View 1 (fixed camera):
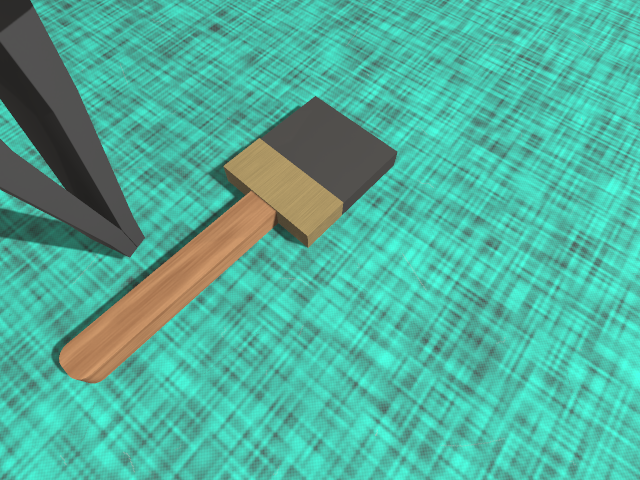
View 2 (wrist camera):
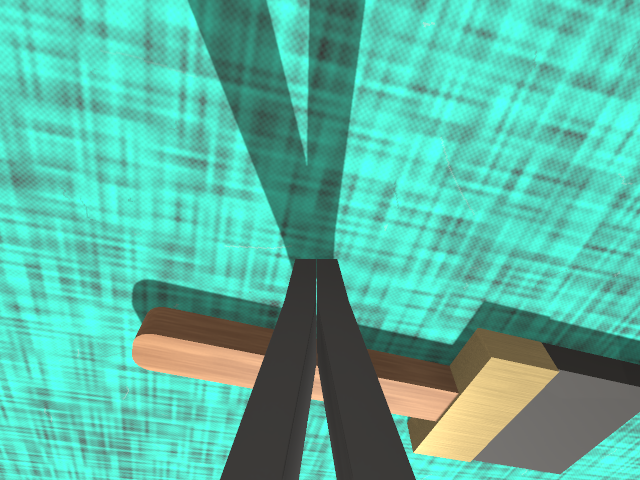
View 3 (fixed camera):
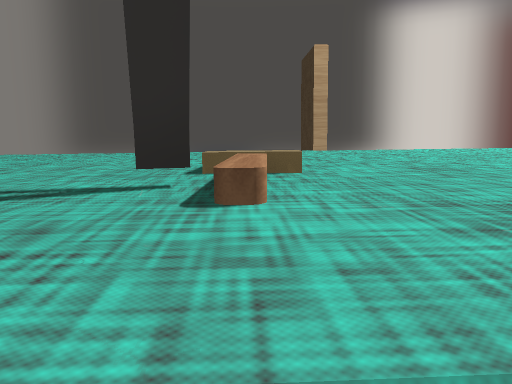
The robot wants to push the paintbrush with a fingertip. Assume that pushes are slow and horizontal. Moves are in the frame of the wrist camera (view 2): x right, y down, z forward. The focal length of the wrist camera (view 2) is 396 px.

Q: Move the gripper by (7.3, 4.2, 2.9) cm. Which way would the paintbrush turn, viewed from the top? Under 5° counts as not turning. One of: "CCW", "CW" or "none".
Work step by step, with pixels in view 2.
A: The push goes from (316, 290) to (514, 393).
In view 2, it goes mostly right.
The center of mass is at (450, 395). Projected to the push's height, it's at (452, 401).
The push's line passes above the center of mass.
Pushing right, above the center of mass, turns it clockwise.
Answer: CW

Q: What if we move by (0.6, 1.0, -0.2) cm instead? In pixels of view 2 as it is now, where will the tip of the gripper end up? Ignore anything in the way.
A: (335, 325)
